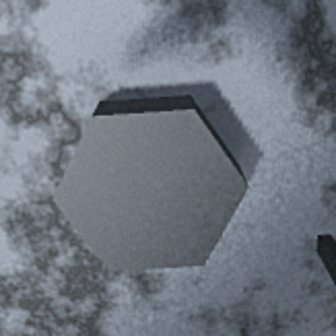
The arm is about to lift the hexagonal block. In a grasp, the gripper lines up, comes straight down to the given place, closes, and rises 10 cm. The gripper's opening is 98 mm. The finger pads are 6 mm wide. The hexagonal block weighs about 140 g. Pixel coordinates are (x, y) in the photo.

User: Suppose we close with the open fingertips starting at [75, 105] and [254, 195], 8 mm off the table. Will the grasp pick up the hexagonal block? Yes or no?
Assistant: Yes
